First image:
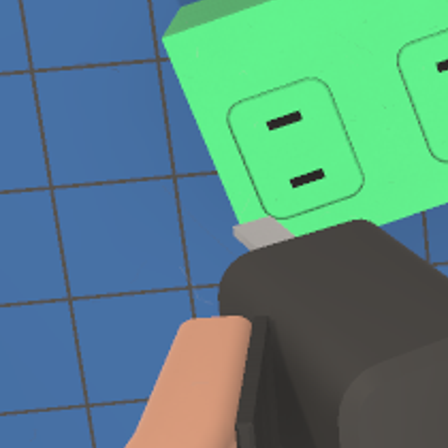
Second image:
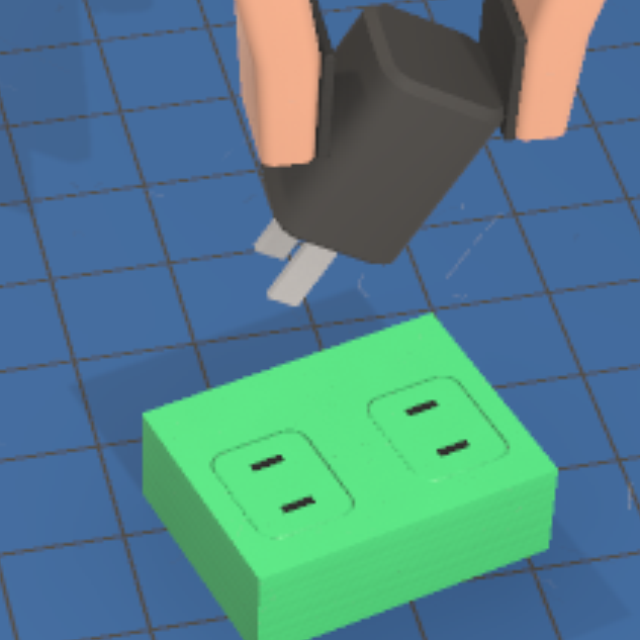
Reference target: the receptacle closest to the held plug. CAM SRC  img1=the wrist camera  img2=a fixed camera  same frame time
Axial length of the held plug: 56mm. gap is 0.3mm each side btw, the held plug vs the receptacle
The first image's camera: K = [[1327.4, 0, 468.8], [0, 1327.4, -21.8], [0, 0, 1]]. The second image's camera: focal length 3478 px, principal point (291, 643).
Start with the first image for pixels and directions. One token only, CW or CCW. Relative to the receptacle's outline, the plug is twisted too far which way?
CW

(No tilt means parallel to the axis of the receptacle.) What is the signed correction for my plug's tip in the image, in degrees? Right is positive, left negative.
29°

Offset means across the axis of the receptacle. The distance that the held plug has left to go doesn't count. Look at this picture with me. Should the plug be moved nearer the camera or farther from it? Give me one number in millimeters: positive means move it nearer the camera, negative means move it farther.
-1.3 mm

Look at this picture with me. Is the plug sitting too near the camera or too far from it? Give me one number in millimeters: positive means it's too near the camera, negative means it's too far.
+1.3 mm

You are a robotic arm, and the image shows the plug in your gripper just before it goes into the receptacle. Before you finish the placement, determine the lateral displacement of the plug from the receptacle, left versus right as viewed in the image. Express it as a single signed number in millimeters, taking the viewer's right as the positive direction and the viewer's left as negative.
-2.9 mm
